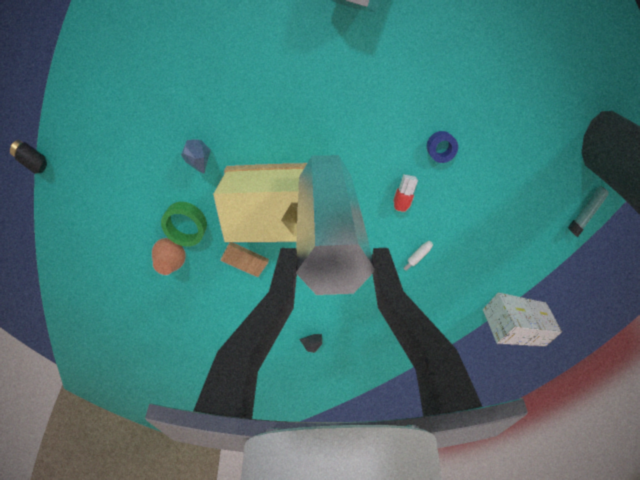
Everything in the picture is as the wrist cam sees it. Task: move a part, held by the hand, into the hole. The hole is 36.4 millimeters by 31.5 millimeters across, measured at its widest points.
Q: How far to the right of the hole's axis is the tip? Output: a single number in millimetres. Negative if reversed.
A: 14.2
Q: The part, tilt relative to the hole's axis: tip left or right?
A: Left
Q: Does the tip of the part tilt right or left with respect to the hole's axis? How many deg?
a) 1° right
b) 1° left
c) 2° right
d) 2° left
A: d
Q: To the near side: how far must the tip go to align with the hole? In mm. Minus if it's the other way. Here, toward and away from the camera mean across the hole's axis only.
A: -38.2
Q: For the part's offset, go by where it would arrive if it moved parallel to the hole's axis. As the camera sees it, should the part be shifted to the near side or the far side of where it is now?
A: the far side
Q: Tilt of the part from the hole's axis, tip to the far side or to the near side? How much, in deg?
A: 1° to the near side
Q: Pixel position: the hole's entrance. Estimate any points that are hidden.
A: (304, 219)
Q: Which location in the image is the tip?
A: (325, 176)
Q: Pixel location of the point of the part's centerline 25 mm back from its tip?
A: (327, 194)
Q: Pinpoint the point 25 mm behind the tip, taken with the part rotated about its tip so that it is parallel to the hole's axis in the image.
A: (326, 194)
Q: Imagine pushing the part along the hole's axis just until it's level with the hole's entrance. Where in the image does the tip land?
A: (325, 175)
